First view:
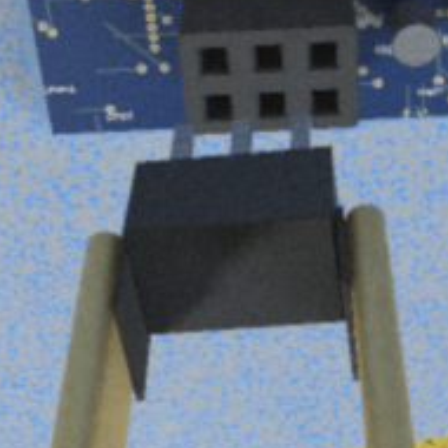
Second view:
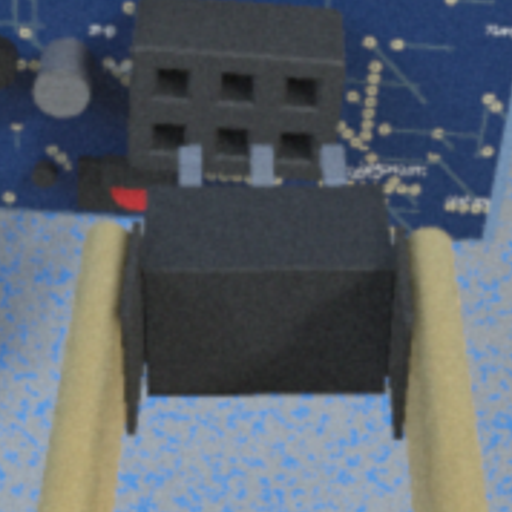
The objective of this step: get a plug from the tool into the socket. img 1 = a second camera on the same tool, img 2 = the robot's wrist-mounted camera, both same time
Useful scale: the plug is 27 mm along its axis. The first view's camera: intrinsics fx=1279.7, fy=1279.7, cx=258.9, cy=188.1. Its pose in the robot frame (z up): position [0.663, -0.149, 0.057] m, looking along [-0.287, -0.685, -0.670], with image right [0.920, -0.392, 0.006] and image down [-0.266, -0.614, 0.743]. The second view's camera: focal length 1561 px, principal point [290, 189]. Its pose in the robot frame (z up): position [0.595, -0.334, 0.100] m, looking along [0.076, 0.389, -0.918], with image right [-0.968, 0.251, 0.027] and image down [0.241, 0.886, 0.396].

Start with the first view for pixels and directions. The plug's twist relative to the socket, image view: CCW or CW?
CCW
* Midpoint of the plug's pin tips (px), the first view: [246, 151]
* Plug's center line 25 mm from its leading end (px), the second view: [267, 322]
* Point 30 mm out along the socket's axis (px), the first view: [270, 202]
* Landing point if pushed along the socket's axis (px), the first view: [248, 91]
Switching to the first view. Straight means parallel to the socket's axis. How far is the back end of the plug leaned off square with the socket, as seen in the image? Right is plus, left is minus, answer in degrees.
-2°
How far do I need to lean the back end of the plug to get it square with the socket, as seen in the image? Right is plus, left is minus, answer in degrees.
2°
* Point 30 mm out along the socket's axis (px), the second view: [228, 267]
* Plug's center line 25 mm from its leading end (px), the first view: [237, 268]
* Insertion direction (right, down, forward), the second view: [-0.01, -0.58, 0.81]
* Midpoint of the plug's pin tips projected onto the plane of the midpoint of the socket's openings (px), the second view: [262, 109]
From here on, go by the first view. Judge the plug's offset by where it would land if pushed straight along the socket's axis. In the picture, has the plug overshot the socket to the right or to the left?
It has overshot to the left.
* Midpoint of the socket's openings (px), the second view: [234, 117]
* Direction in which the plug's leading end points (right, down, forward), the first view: [0.04, -0.60, 0.80]
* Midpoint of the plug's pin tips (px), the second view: [261, 183]
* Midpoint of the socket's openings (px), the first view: [270, 81]
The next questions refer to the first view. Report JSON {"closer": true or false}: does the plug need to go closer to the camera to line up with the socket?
{"closer": true}
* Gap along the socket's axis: 16 mm
